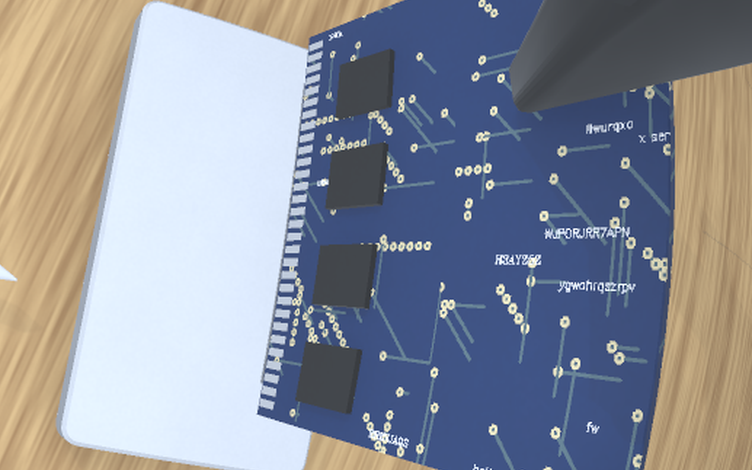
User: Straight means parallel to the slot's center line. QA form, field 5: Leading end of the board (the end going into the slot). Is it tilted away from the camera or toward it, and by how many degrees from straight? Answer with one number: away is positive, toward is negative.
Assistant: -8.2°

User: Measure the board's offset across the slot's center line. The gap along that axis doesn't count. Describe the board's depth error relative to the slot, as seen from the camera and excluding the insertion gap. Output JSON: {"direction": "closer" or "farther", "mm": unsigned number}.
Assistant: {"direction": "closer", "mm": 14.5}

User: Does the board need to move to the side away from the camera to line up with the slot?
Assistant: Yes

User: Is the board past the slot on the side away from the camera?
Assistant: No

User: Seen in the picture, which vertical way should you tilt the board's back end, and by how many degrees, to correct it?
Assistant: Up, 8.7°

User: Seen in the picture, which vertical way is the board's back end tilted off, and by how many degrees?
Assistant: Down, 8.7°

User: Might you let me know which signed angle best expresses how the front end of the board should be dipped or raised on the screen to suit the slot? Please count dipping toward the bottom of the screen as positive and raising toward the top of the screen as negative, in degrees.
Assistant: +8.7°

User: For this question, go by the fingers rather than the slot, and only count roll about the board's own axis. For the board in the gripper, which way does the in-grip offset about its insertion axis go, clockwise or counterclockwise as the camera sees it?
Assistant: clockwise

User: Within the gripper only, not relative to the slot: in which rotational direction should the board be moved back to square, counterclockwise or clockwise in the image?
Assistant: Counterclockwise

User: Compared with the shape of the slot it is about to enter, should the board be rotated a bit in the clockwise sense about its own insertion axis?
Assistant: Yes
